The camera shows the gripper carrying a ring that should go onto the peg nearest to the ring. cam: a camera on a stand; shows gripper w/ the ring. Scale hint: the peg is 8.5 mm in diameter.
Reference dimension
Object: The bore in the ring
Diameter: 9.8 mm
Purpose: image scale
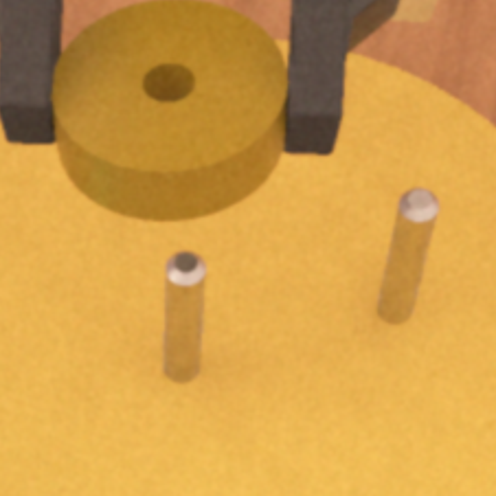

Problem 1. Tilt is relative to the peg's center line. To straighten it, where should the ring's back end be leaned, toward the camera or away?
It should be leaned toward the camera.
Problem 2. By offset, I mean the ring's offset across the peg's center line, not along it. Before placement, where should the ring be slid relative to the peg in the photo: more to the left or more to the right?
It should be slid more to the right.
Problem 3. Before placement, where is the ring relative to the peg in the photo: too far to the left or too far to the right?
It's too far to the left.
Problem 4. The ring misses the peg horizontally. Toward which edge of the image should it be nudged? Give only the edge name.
right
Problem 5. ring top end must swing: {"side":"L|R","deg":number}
{"side":"R","deg":3}
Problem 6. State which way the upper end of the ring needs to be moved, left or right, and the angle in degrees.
Right, 3 degrees
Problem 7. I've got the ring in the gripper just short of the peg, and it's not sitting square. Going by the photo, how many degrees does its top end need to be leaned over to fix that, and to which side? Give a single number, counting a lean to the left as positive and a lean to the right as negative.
-3°
